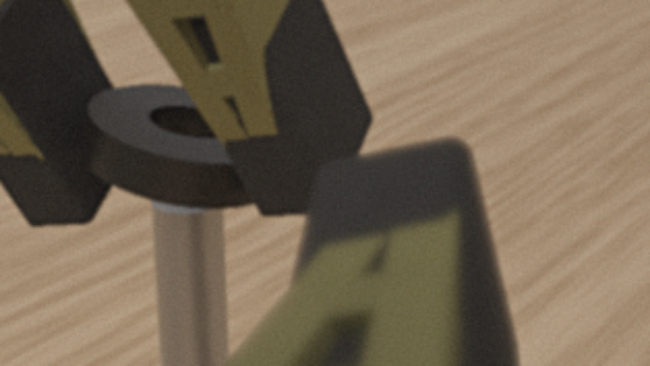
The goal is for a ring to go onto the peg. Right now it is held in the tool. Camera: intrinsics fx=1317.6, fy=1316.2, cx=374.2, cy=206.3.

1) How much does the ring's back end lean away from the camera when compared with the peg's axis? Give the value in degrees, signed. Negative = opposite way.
-5
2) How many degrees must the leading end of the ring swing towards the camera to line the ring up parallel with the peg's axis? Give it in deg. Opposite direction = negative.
5
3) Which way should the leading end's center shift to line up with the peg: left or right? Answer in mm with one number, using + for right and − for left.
0.2
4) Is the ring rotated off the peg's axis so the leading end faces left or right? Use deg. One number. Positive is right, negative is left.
-11
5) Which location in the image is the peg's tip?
(187, 200)
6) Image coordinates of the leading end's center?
(183, 166)
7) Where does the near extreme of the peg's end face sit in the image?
(188, 213)
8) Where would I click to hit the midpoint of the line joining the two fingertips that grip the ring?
(198, 173)
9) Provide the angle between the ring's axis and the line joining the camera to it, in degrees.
67
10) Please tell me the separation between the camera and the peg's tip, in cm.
15.4 cm
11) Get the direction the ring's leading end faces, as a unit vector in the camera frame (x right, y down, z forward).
[-0.21, 0.90, 0.39]
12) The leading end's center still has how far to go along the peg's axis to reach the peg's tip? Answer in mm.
4.5 mm
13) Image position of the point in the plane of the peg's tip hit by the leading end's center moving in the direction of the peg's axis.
(185, 203)
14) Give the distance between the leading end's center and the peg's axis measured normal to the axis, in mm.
0.8
